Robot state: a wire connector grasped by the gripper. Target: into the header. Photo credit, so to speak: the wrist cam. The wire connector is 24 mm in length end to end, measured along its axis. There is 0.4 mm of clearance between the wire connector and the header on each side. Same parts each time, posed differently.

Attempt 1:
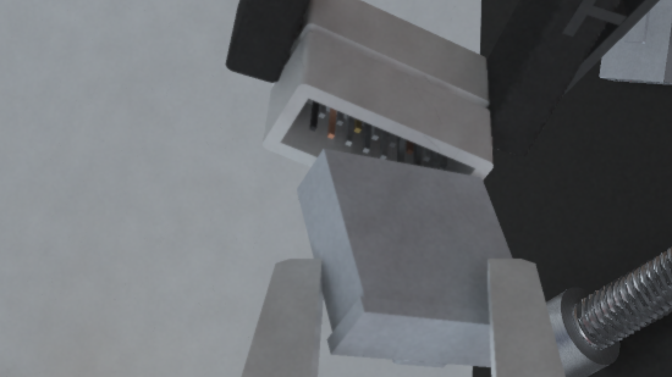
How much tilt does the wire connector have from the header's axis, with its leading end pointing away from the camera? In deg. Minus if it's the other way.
-7
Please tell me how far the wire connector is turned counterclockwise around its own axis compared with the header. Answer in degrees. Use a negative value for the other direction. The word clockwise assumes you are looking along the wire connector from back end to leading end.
0
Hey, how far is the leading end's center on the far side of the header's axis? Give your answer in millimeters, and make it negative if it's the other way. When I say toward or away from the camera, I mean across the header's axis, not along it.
0.8
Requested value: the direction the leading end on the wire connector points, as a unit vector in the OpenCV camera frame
[-0.26, -0.74, 0.62]
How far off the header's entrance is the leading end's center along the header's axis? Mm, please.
3.8 mm

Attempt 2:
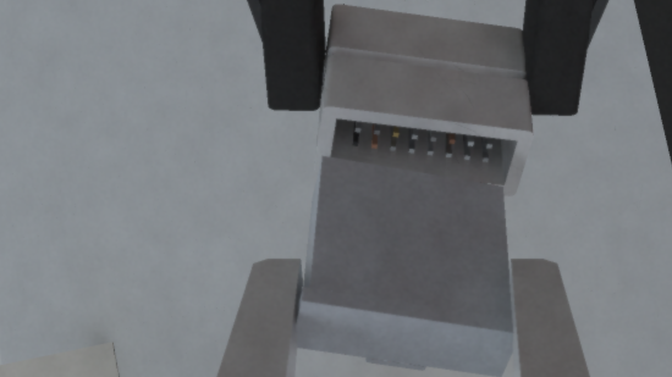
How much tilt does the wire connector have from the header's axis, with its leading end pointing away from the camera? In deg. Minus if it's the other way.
1
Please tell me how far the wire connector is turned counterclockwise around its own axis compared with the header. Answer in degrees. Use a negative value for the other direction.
-4
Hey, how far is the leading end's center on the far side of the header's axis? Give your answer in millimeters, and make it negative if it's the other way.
-0.4
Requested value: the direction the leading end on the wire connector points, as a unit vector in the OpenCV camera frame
[0.00, -0.67, 0.74]
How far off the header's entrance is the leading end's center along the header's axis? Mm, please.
7.5 mm

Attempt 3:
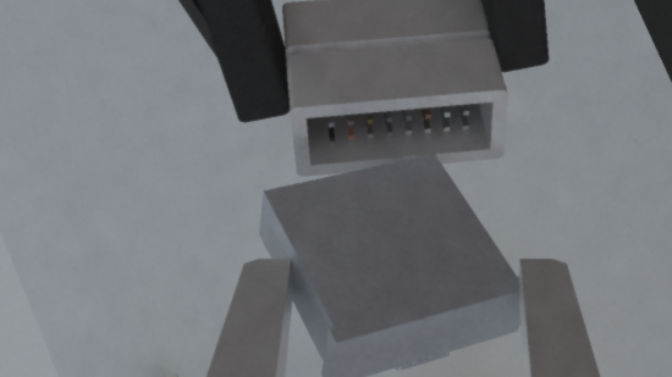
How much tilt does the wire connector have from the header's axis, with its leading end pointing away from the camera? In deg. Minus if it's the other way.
-5
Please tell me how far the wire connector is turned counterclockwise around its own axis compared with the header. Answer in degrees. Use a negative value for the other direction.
-9
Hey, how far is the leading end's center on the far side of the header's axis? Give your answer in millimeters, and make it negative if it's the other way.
1.6
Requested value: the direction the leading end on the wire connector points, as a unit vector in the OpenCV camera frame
[-0.44, -0.66, 0.61]
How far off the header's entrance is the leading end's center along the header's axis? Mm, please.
7.2 mm

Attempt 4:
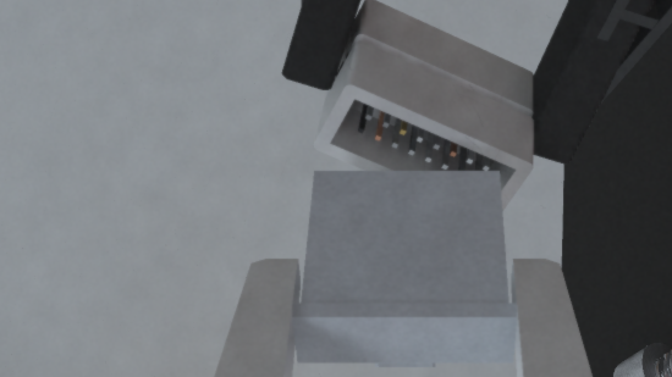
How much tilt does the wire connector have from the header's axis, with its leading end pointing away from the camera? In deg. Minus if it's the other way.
-4
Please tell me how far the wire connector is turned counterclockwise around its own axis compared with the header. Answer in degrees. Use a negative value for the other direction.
26
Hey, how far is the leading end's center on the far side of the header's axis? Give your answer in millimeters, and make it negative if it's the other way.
-1.4
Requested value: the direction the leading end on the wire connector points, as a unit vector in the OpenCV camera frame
[0.00, -0.67, 0.74]
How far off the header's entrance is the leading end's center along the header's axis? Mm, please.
9.3 mm

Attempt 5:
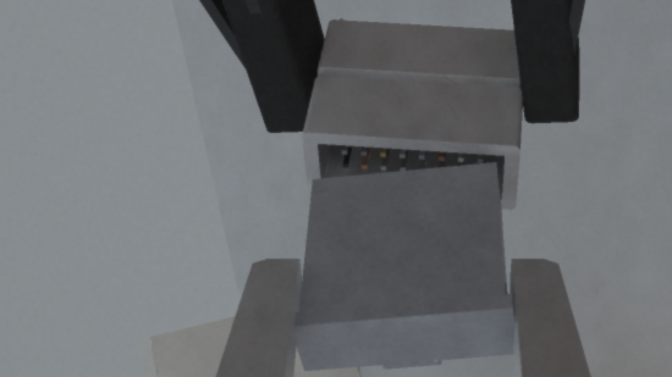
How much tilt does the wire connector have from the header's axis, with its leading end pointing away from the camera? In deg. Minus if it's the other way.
5
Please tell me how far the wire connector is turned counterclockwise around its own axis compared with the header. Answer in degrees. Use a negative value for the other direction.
7
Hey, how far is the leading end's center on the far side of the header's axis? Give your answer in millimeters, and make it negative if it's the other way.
0.0
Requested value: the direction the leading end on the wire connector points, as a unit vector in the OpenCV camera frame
[0.00, -0.67, 0.74]
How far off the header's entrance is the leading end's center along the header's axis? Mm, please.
3.3 mm

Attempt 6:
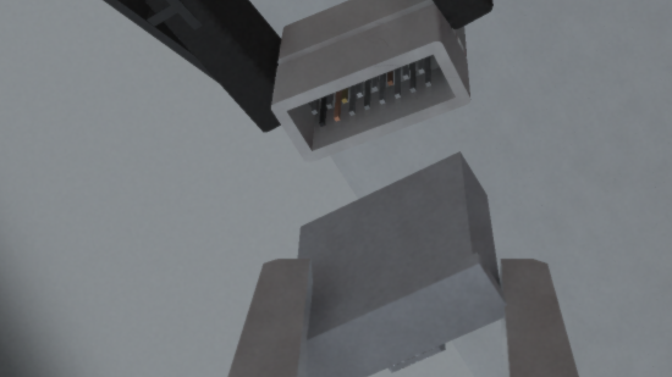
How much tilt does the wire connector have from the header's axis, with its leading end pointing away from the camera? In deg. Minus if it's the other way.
6
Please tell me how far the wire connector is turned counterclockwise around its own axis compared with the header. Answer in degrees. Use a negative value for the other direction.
4
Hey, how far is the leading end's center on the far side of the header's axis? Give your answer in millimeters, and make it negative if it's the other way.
-2.7
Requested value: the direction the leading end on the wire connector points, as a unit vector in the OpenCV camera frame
[-0.04, -0.53, 0.85]
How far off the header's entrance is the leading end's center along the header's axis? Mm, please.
27.4 mm

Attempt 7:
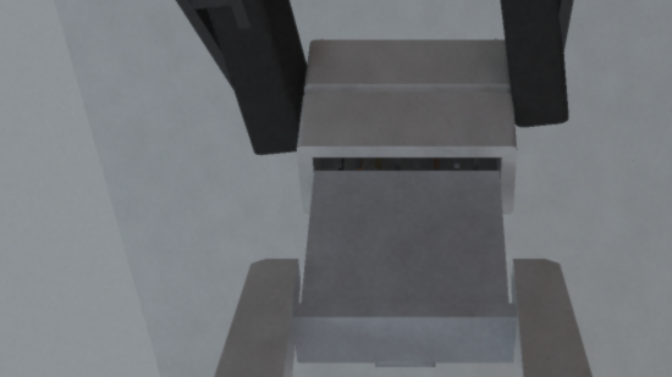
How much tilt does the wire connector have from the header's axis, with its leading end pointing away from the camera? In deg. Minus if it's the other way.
0
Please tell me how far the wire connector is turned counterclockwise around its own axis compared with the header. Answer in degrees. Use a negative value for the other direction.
0
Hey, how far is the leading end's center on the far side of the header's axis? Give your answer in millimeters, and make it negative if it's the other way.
0.0
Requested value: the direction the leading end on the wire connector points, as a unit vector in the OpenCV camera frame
[0.00, -0.67, 0.74]
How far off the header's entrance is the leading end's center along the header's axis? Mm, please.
1.8 mm

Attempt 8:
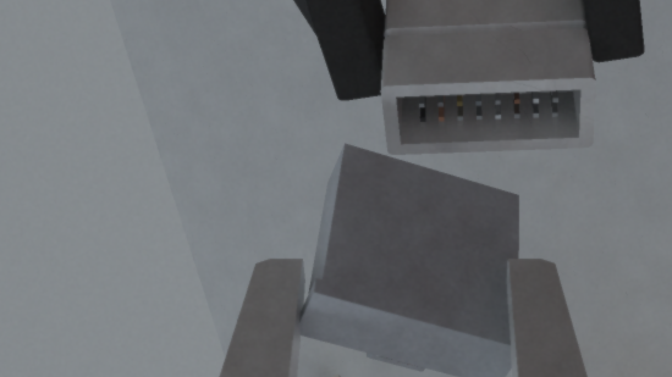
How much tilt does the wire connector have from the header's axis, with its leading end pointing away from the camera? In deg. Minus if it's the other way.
-2
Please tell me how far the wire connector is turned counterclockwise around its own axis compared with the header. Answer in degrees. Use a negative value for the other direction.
-23
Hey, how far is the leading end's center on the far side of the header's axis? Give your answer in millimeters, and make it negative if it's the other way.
2.6
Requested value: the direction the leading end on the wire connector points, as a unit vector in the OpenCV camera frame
[0.06, -0.70, 0.71]
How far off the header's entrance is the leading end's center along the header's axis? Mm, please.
10.2 mm
